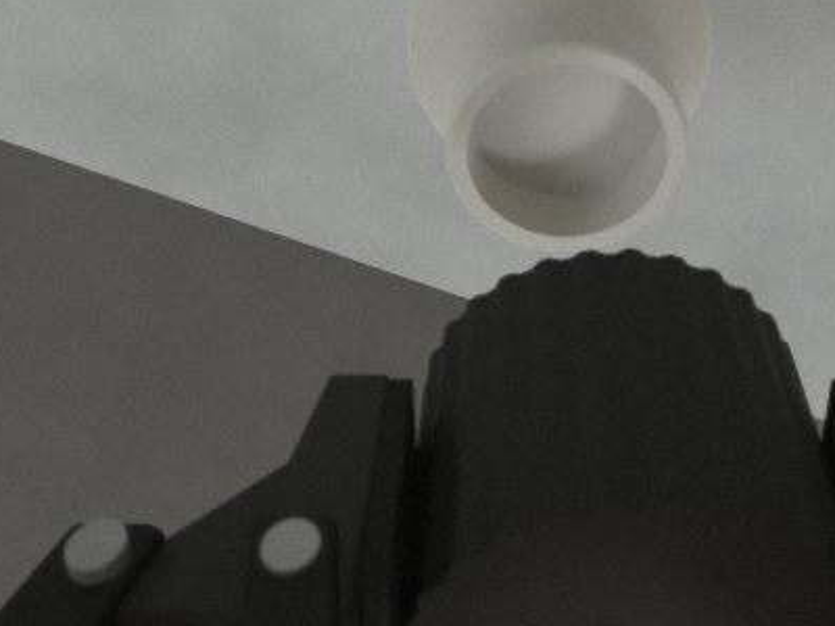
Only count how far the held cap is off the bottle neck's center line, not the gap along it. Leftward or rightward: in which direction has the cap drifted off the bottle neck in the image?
Rightward
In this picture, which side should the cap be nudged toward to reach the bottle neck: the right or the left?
It should be nudged toward the left.
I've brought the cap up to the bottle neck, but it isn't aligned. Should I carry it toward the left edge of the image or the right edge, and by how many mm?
The left edge, 2 mm
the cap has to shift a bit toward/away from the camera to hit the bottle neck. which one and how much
toward, 7 mm
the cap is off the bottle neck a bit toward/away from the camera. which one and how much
away, 7 mm
